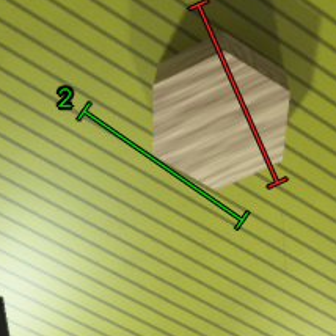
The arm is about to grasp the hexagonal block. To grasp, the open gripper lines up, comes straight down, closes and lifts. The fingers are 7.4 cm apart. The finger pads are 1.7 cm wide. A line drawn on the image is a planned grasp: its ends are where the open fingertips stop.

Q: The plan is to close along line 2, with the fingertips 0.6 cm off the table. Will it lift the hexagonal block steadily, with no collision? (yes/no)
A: no
